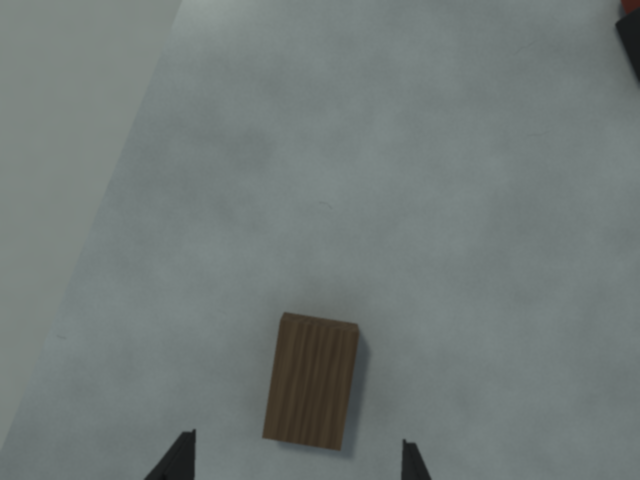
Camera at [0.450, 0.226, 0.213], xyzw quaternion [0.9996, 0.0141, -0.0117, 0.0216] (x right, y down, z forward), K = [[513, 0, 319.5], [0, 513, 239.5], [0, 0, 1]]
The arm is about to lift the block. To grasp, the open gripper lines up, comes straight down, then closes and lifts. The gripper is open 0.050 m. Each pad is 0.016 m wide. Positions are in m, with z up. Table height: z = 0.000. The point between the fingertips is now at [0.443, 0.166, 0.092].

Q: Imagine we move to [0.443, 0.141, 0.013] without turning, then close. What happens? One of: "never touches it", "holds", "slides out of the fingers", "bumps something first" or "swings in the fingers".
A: holds
